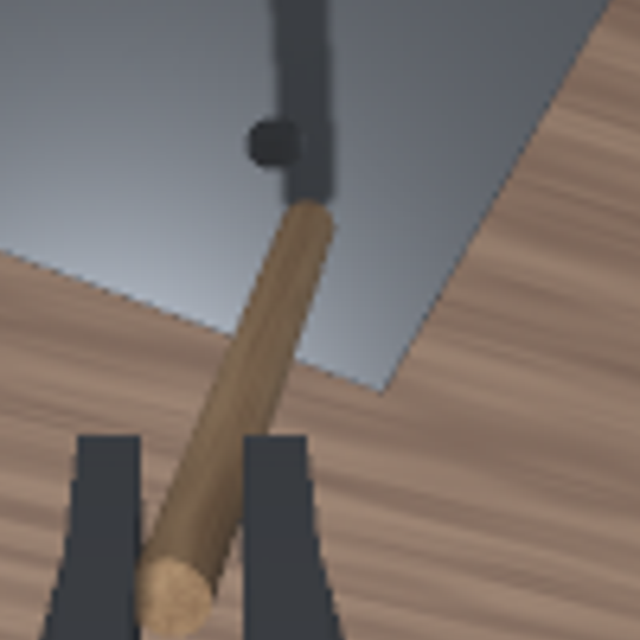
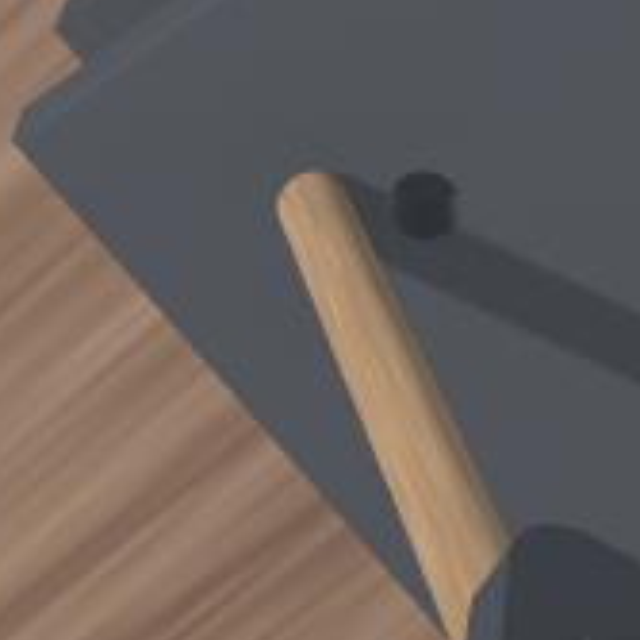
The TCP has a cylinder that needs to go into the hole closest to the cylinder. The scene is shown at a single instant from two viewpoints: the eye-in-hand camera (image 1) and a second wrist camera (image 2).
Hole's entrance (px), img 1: (274, 144)
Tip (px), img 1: (307, 227)
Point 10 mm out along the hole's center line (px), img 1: (279, 208)
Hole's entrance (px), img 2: (424, 206)
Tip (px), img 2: (313, 206)
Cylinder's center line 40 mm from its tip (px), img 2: (470, 567)
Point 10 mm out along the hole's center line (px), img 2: (418, 288)
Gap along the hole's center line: 2.0 mm
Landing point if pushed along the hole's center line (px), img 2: (315, 190)
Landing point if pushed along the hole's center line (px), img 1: (306, 214)

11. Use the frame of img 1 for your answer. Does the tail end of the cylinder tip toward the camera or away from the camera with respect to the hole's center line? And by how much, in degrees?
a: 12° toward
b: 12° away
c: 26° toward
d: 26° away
a

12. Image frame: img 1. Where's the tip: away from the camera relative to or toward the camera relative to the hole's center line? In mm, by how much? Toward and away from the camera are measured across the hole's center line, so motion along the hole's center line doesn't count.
Away, 6.0 mm

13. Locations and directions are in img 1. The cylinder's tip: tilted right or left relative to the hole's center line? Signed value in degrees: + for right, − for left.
8

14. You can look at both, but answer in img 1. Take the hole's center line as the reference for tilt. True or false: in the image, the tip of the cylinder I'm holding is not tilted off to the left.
True

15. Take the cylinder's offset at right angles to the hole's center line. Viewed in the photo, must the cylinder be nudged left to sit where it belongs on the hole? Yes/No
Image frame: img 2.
No

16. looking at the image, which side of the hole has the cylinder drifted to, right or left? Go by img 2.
left
